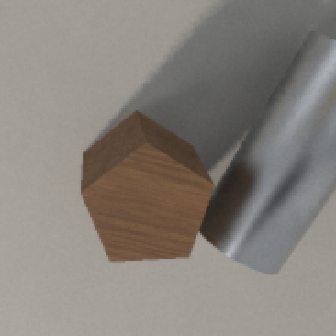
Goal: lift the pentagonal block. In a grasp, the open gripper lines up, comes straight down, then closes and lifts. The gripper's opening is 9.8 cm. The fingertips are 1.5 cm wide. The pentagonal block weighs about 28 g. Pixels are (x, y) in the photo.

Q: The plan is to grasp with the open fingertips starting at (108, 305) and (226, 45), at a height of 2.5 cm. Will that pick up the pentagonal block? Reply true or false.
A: true
